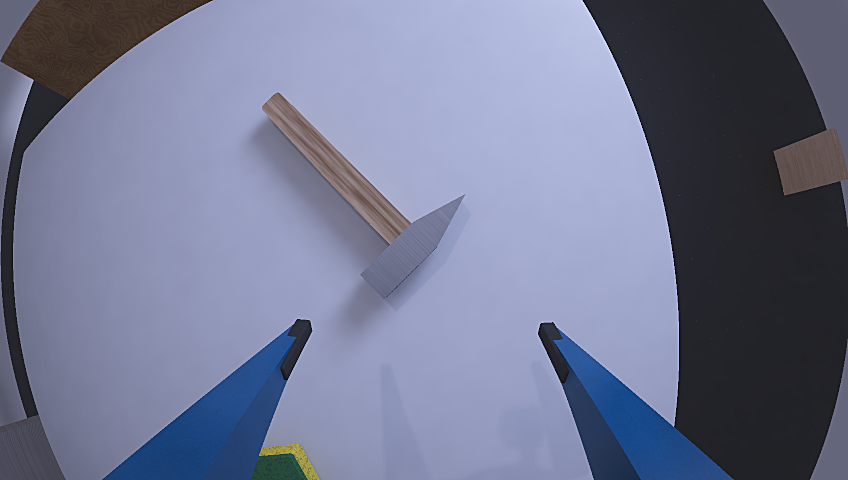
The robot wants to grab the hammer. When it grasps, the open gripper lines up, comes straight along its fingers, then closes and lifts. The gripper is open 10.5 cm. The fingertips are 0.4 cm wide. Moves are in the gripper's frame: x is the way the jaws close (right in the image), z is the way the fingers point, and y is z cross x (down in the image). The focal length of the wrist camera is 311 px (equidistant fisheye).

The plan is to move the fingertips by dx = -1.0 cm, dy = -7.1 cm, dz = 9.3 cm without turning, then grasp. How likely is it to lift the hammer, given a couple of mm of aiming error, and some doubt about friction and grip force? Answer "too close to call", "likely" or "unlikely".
unlikely

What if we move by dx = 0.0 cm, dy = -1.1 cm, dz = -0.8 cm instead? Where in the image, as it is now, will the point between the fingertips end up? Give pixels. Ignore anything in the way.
(425, 321)

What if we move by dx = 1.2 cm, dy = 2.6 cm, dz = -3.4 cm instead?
(452, 427)

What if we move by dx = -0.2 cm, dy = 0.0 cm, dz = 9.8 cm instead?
(424, 249)

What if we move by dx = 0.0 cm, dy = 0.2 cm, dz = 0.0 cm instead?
(424, 334)
